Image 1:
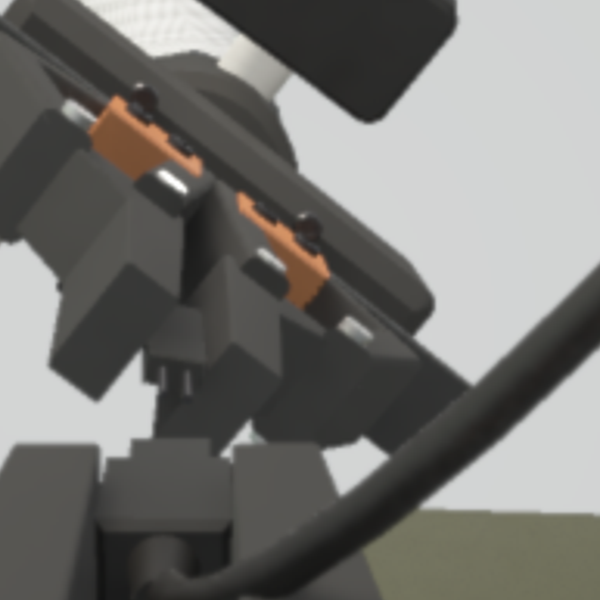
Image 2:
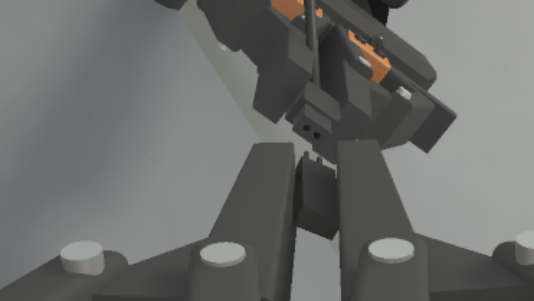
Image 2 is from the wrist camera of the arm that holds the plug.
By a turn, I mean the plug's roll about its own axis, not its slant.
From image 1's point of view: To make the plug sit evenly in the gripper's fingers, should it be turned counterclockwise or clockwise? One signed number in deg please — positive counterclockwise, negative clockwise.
-26.8

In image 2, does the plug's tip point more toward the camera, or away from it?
away

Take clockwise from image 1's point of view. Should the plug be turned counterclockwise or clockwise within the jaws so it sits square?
clockwise
